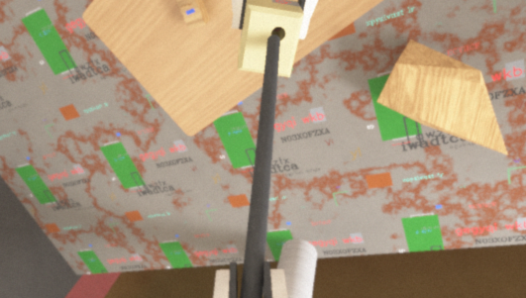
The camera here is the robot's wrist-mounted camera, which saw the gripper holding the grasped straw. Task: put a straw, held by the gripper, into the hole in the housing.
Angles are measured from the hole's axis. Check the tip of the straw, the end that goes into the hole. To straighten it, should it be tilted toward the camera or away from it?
Away from it
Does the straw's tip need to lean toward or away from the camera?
It needs to lean away from the camera.
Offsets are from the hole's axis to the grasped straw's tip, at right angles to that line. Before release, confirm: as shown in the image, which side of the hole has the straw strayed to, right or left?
Left
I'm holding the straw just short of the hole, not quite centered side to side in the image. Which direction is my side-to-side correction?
Rightward.
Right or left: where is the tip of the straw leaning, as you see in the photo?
right
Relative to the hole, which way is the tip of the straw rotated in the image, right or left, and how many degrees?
Right, 10.9 degrees
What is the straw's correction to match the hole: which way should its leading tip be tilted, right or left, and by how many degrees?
Left, 10.9 degrees
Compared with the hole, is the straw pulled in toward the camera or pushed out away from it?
Pushed out
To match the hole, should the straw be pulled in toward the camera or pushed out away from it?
Pulled in
